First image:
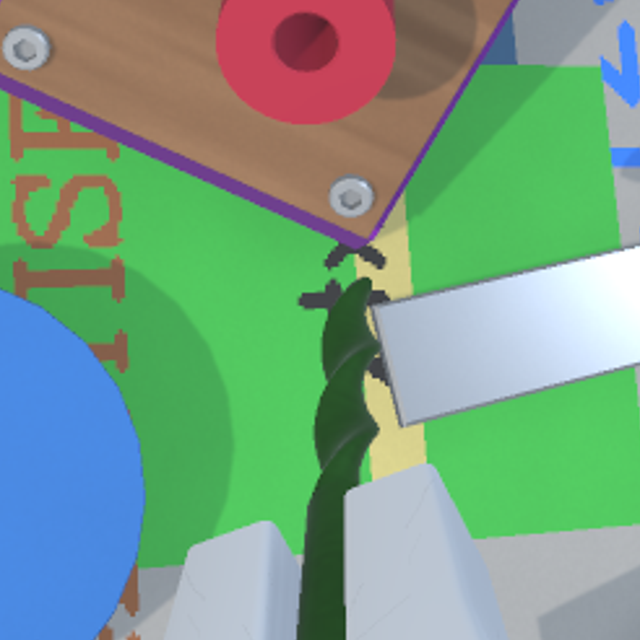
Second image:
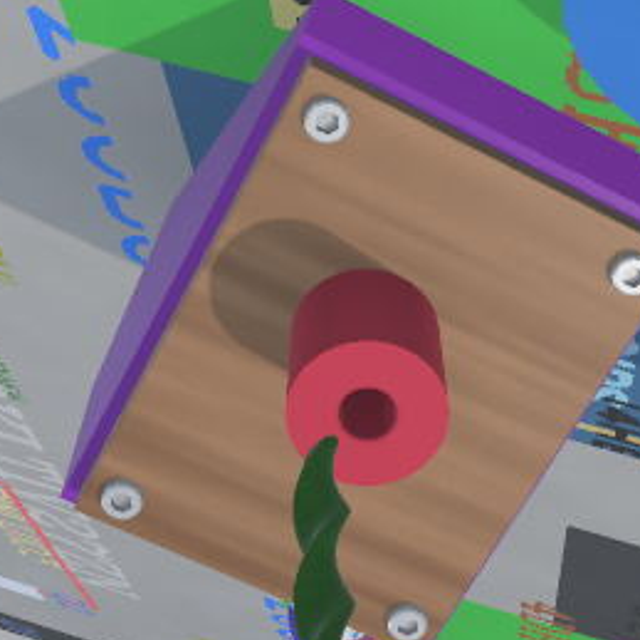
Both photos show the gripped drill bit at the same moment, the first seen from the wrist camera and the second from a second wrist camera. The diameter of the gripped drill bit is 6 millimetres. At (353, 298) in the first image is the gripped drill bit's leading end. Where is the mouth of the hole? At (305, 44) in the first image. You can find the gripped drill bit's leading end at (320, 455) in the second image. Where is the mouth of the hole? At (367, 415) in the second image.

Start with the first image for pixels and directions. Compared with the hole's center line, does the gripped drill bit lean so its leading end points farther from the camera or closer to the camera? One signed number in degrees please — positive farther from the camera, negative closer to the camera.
4
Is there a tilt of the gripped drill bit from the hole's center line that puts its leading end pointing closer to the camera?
no
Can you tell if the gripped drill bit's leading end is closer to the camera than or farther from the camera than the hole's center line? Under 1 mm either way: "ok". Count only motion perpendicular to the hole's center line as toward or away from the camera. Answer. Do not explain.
farther
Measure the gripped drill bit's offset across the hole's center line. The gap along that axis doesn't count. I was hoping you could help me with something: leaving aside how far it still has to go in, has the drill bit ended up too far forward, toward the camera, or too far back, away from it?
back
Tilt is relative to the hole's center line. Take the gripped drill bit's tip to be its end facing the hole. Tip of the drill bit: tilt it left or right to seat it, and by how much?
Left by 2°
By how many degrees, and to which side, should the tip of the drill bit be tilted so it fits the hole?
2° to the left
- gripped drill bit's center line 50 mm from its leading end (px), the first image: (337, 606)
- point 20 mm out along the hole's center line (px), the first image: (301, 117)
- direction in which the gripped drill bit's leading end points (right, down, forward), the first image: [0.00, -0.36, 0.93]
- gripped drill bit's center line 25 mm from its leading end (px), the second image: (324, 604)
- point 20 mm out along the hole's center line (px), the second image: (369, 496)
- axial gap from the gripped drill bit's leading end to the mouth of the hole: 34.5 mm
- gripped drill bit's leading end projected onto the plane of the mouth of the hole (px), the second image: (323, 317)
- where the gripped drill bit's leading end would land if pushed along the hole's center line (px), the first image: (353, 148)
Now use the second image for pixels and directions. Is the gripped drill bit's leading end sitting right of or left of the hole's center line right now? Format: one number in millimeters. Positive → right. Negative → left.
-5.5
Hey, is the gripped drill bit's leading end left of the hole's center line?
yes
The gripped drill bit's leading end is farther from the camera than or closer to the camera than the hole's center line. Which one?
closer
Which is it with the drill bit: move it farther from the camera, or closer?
Move it farther from the camera, 13.8 mm.
